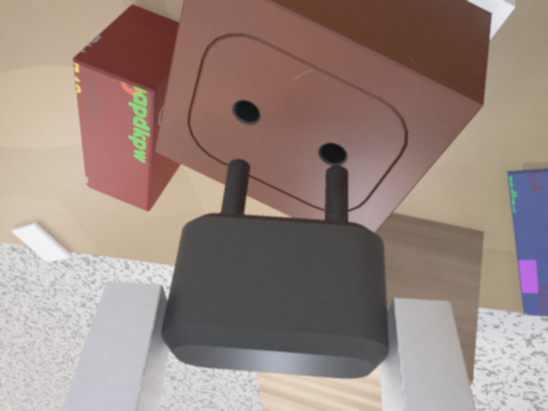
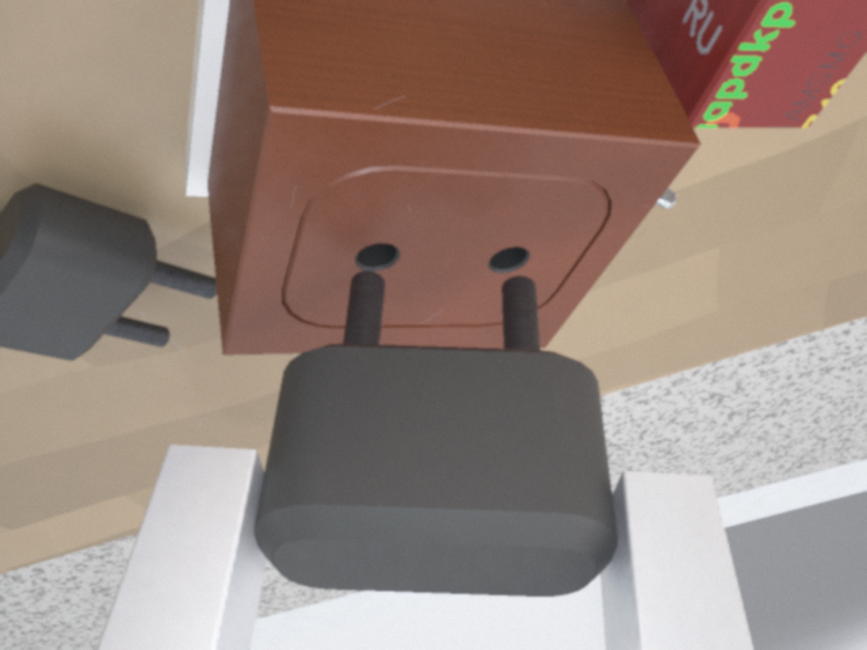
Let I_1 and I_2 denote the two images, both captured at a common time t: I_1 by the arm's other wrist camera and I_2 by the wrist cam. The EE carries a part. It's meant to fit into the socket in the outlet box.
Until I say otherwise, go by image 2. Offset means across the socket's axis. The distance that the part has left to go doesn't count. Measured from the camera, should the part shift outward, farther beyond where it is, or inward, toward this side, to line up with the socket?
Outward
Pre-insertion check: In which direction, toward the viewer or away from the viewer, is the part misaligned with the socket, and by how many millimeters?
Toward the viewer, 4 mm
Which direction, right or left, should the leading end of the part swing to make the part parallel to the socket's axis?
Left
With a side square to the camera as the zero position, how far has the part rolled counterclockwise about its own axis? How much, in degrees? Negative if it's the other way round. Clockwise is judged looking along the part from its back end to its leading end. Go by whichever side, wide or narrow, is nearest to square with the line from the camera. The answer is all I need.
-0.1
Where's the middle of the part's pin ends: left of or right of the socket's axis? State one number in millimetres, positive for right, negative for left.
-1
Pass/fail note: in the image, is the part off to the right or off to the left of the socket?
Off to the left
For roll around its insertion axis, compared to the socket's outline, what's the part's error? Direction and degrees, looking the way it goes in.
Counterclockwise 16.2°
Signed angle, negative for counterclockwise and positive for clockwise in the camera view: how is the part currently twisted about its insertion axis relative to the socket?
-16.2°
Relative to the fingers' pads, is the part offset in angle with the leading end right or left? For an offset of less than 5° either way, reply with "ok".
ok
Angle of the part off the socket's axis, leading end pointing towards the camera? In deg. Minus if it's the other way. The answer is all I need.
-11.4
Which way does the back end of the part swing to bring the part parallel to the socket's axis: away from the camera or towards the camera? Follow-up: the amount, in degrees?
Away, 11.4°
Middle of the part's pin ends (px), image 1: [288, 167]
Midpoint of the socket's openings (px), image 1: [289, 133]
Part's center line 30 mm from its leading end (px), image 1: [276, 313]
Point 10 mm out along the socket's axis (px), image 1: [273, 166]
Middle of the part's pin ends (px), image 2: [443, 282]
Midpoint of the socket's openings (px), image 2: [445, 258]
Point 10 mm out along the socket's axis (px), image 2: [462, 321]
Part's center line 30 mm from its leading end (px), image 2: [436, 494]
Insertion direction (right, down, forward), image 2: [-0.21, -0.83, 0.51]
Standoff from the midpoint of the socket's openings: 6 mm
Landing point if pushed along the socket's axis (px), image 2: [433, 245]
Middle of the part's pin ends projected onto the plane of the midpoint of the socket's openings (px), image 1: [296, 148]
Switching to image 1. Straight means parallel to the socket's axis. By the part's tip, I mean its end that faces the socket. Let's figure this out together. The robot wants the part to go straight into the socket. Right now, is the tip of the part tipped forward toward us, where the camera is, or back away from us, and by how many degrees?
Forward toward us, 4.8 degrees.
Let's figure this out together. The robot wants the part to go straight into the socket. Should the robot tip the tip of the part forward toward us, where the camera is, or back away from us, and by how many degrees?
Back away from us, 4.8 degrees.
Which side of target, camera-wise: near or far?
Far.
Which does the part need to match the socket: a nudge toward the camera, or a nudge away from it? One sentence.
It needs a nudge toward the camera.
